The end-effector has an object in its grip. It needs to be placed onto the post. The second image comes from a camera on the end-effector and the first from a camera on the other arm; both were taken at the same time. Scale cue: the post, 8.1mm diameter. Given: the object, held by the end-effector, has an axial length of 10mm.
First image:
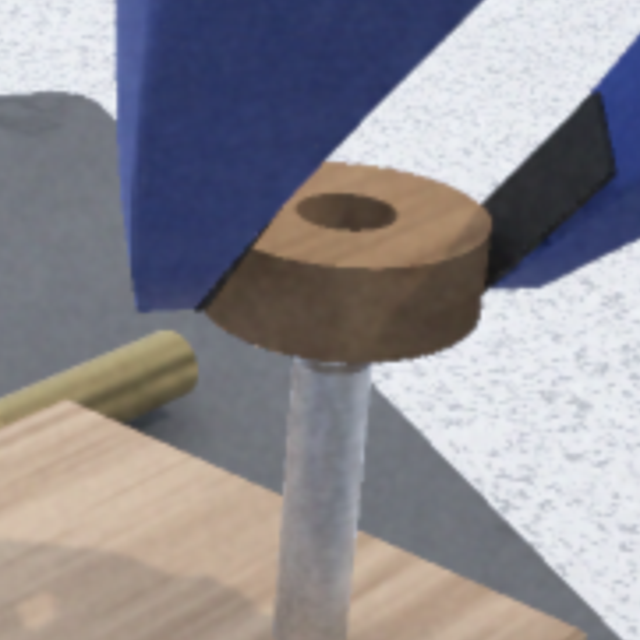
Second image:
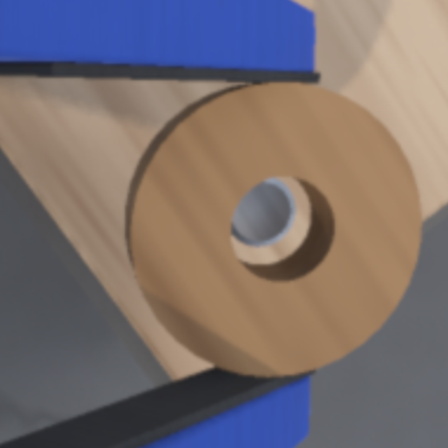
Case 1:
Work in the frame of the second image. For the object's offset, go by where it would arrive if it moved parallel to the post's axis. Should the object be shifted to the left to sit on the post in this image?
No
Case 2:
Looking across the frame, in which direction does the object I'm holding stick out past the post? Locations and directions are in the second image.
To the left.
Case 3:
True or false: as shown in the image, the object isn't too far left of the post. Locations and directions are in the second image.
False
